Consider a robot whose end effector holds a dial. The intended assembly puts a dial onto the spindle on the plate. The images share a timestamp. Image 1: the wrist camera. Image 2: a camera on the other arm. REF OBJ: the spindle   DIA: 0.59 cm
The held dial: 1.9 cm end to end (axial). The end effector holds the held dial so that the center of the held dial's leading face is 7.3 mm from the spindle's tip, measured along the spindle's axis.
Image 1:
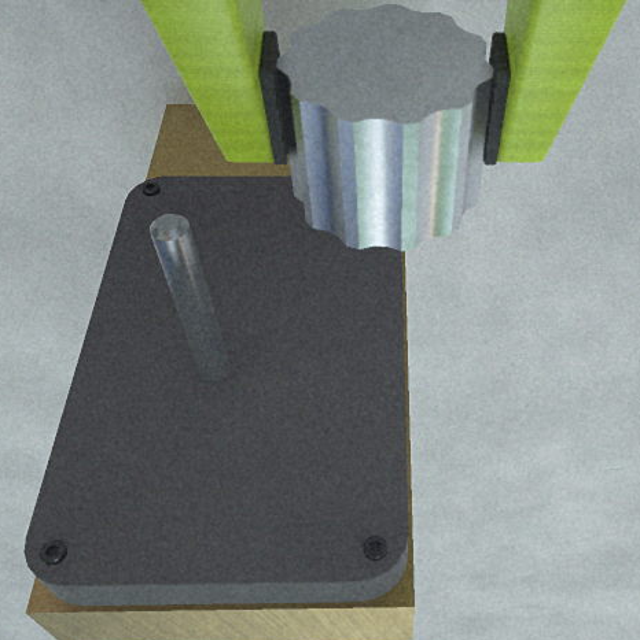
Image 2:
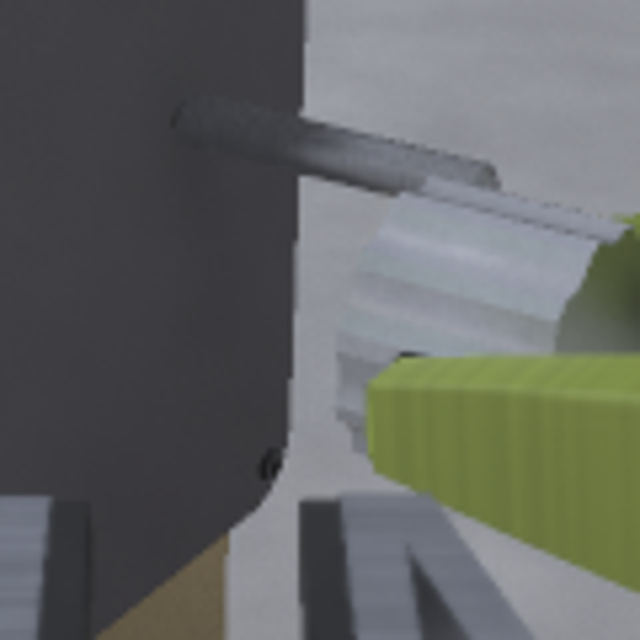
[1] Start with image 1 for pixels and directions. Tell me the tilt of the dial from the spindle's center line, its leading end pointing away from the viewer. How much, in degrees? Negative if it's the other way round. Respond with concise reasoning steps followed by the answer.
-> If it were straight, the dial would be seen about 51° from end-on
It's seen about 51° from end-on
Its back end leans 51 - 51 = 0°
Answer: 0

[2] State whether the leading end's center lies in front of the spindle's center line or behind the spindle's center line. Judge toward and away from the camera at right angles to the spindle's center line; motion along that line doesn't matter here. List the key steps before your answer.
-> Image 1: leading end at (386, 187), spindle at (167, 222)
Image 2: leading end at (404, 317), spindle at (491, 193)
Let g be the gap along the axis, d the offset away from image 1's camera, and s the offset to the right in image 1
s ≈ 32.1 mm
In image 1 it looks -2.3 mm out along the axis: 0.77 g + 0.63 d - 0.11 s = -2.3
In image 2 it looks 12.9 mm across the axis (down is positive): 0.82 d + 0.58 s = 12.9
Solving: g = 7.3 mm, d = -7.0 mm
Answer: in front
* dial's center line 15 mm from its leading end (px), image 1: (386, 91)
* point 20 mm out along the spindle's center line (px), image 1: (129, 102)
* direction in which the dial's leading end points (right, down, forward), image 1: [-0.02, 0.58, 0.82]
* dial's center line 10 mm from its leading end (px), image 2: (503, 344)
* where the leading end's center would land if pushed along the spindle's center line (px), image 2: (334, 297)
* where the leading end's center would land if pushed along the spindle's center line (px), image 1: (387, 225)
